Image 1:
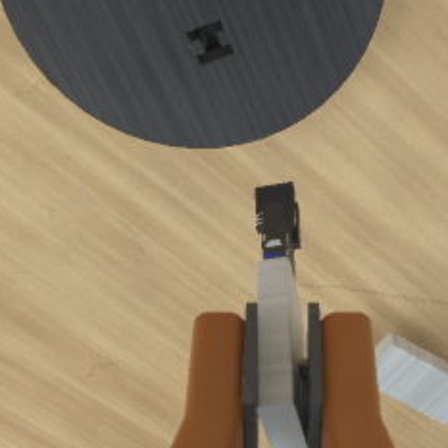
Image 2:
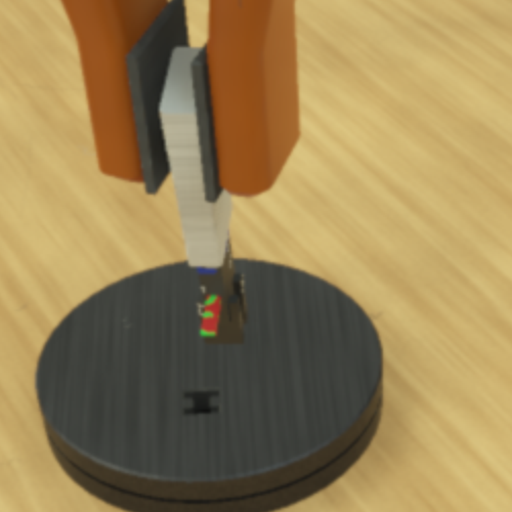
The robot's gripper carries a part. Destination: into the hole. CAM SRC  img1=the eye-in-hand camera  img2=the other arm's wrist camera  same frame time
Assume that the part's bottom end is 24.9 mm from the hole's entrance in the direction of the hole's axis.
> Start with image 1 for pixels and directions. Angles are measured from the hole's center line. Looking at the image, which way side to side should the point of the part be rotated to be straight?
Right
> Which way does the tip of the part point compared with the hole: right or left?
Left
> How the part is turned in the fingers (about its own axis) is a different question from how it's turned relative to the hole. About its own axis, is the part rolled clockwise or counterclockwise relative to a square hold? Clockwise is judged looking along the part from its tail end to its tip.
Counterclockwise
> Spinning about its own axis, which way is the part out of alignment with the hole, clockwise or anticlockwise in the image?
It's out clockwise.
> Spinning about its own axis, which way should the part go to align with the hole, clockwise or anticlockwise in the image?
It should go anticlockwise.
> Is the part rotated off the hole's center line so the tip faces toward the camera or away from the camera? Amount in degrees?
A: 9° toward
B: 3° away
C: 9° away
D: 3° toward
A
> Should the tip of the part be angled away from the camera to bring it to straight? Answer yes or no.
yes
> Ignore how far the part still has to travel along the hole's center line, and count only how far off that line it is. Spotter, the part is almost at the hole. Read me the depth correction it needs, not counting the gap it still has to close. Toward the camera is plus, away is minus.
+10.7 mm
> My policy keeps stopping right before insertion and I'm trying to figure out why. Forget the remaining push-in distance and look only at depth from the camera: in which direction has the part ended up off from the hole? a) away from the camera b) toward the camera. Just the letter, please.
a
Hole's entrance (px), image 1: (210, 43)
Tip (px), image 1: (277, 197)
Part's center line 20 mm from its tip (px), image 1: (280, 302)
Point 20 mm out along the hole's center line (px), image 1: (202, 106)
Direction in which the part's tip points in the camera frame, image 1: [-0.02, -0.80, 0.60]
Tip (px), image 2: (226, 330)
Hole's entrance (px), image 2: (201, 401)
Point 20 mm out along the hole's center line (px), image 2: (188, 299)
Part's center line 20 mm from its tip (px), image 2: (208, 220)
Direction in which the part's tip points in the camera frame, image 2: [0.06, 0.53, 0.84]
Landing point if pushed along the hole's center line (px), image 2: (240, 460)
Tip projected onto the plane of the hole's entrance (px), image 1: (278, 112)
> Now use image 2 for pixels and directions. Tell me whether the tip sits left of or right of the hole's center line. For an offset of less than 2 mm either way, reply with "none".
Right
